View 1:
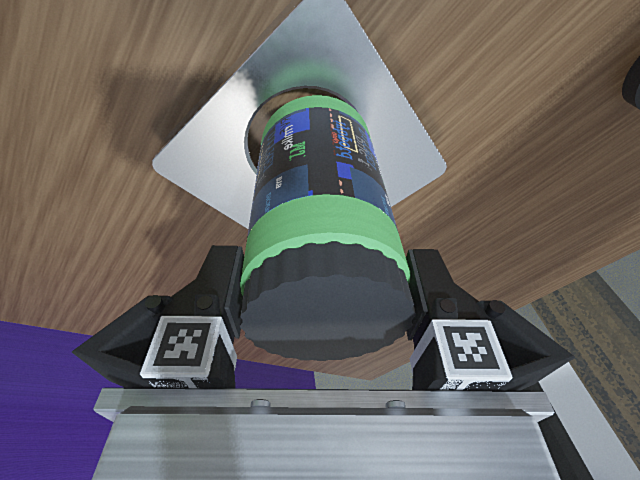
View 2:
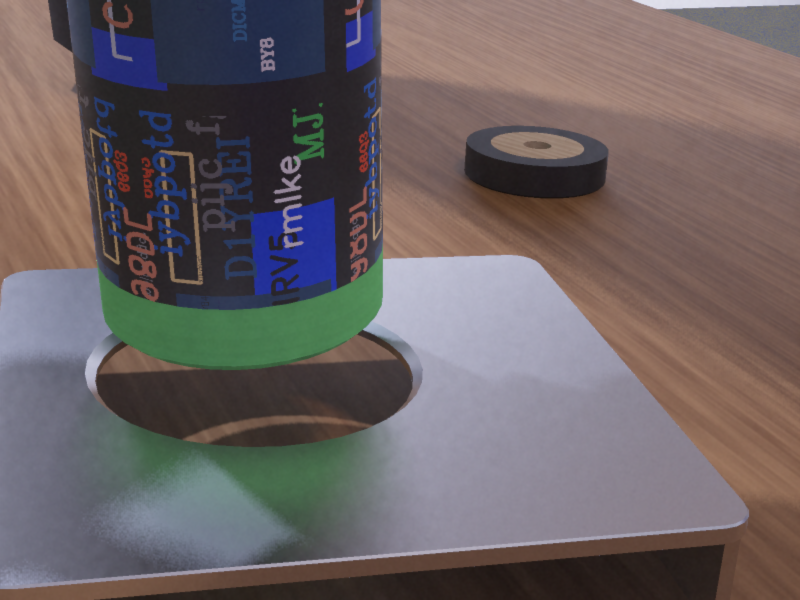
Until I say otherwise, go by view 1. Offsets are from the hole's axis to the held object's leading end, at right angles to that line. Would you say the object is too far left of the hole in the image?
No
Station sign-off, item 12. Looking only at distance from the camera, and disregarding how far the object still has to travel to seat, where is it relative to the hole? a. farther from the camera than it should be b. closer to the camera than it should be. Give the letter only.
b
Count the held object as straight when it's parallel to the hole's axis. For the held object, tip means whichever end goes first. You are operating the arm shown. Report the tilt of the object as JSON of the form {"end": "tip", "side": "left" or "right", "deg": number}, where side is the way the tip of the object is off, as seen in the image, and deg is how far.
{"end": "tip", "side": "right", "deg": 5}
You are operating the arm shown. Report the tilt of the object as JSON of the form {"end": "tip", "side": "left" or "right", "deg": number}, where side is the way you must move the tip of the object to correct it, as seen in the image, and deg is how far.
{"end": "tip", "side": "left", "deg": 5}
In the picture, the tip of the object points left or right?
right
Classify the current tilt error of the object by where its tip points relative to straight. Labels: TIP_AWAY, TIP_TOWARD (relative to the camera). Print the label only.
TIP_AWAY
